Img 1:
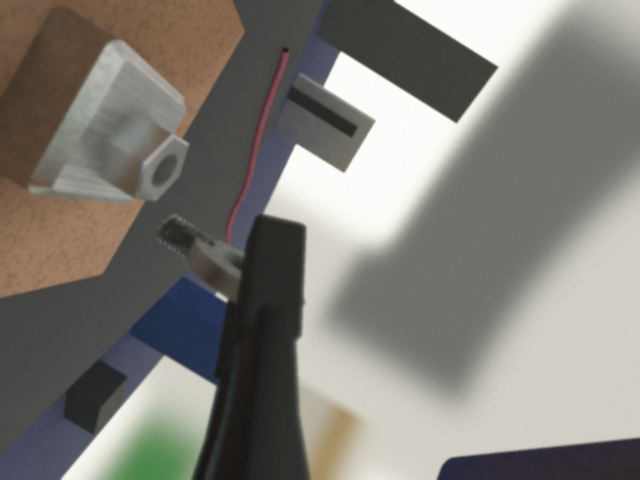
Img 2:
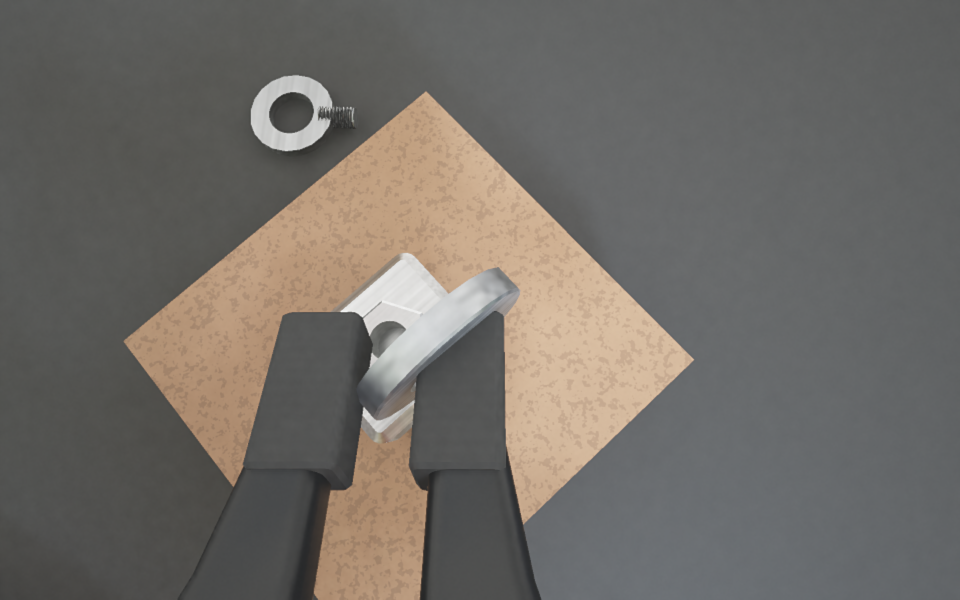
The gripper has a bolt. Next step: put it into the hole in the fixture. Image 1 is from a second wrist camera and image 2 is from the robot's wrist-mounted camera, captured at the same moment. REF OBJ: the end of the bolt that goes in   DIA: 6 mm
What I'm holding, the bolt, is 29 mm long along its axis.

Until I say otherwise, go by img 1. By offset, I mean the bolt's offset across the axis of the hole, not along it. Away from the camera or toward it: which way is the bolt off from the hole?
away

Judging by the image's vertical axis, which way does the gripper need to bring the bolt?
Up
